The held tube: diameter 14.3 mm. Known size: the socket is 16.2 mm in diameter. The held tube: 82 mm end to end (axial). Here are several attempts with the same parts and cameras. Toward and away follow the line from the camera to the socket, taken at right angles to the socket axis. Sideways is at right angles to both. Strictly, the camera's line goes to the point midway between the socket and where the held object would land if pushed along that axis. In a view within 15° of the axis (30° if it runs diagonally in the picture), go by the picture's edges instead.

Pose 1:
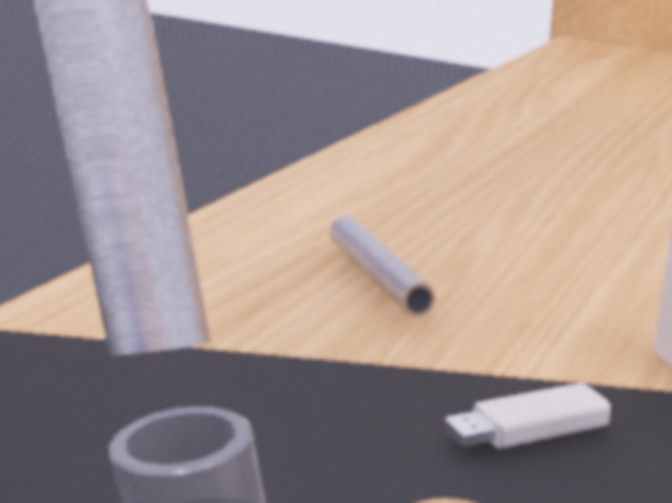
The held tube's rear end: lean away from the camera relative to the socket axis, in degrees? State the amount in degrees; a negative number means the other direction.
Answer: 21
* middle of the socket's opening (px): [180, 437]
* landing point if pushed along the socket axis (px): [180, 431]
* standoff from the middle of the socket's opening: 13.9 mm

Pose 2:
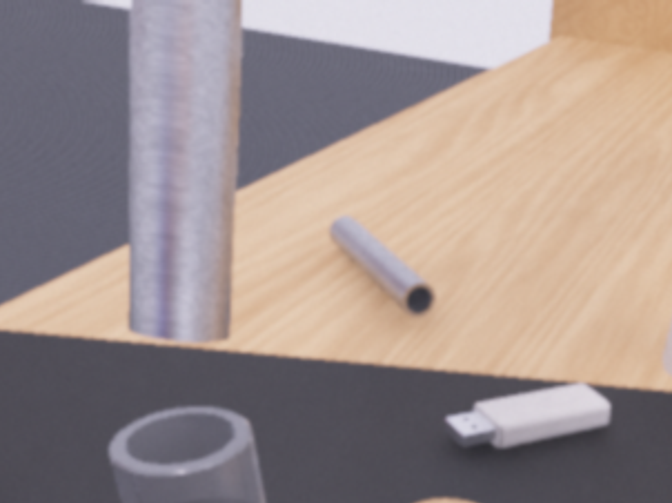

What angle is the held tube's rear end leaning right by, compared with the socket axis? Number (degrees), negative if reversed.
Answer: 13

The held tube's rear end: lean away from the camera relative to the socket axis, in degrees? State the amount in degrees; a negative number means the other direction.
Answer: 12
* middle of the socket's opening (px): [180, 437]
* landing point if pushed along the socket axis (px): [198, 417]
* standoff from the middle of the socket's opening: 14.4 mm

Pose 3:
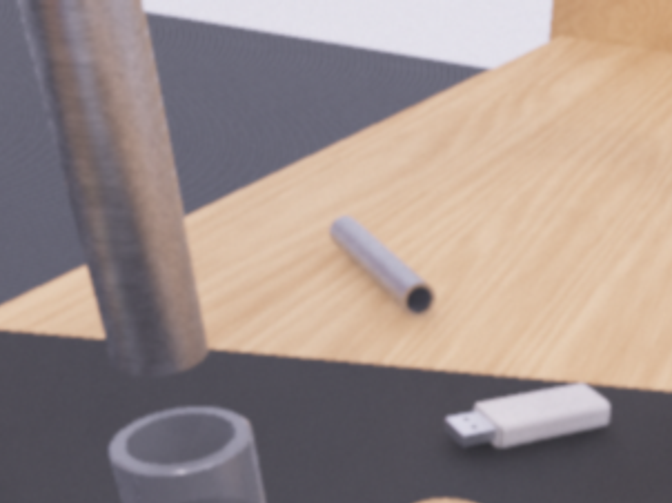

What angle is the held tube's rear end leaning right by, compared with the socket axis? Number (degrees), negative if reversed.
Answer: 0

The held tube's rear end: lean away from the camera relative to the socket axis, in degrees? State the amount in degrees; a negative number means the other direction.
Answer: -6
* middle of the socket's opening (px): [180, 437]
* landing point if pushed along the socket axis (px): [173, 411]
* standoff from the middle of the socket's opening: 10.3 mm

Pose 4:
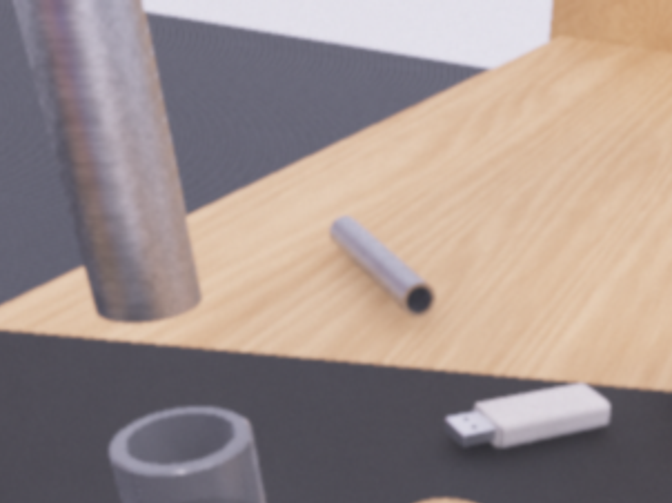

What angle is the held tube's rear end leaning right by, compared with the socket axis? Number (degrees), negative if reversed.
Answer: 0

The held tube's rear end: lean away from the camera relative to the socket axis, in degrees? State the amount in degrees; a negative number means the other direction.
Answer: 0
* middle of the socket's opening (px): [180, 437]
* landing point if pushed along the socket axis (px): [180, 437]
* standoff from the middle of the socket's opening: 21.6 mm

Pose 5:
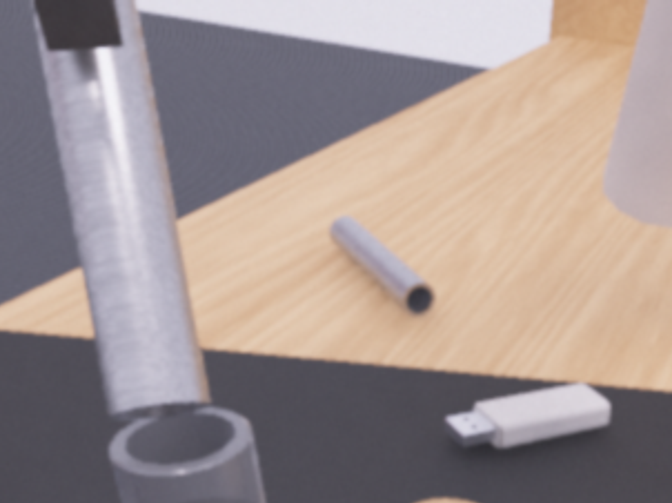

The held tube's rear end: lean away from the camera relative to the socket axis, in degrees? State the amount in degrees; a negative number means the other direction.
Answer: 34
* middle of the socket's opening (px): [180, 437]
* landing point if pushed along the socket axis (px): [167, 440]
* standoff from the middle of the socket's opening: 5.0 mm

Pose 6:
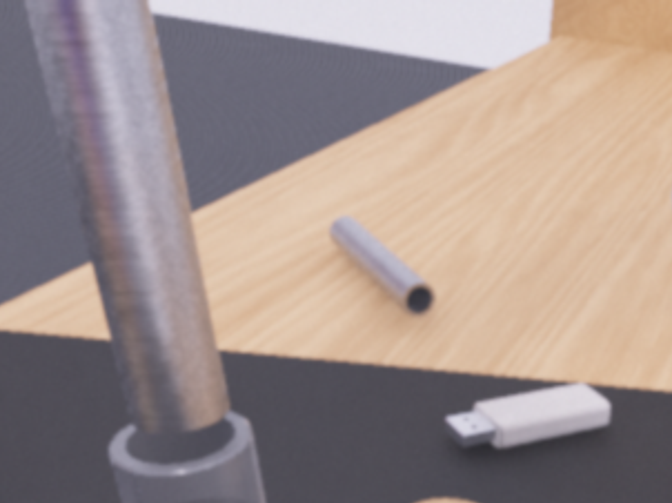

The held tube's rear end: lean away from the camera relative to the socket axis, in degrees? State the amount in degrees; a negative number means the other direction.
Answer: 3
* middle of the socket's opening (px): [180, 437]
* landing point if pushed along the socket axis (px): [185, 432]
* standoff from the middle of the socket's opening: 3.3 mm

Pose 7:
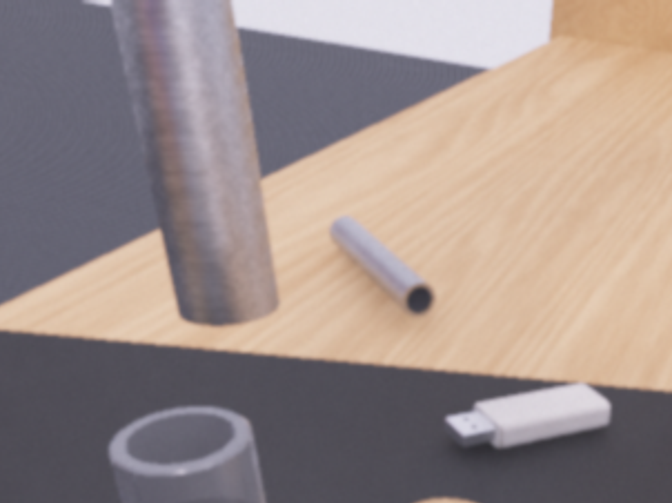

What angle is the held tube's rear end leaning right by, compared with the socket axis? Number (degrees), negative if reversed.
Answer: 0

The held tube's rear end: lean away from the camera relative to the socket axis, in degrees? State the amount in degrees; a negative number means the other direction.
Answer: 0
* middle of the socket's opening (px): [180, 437]
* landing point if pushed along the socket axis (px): [251, 425]
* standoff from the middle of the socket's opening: 19.5 mm

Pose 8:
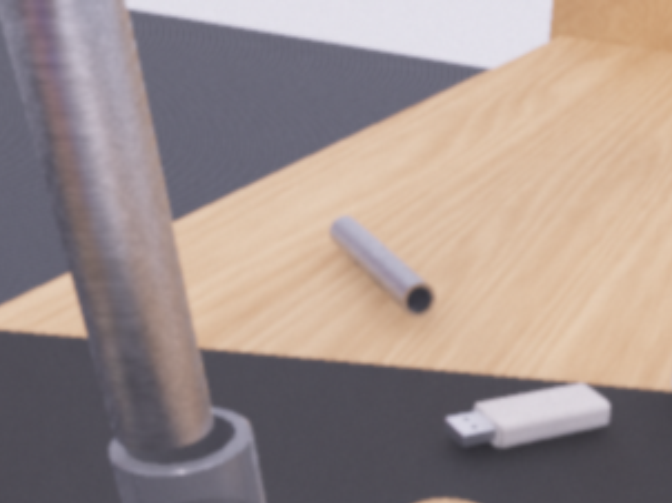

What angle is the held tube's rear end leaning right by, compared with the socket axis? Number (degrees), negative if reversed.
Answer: 0

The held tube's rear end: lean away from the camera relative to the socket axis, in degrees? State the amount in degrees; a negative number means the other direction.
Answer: 0
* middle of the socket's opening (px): [180, 437]
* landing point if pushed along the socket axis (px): [167, 439]
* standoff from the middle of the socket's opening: 2.1 mm
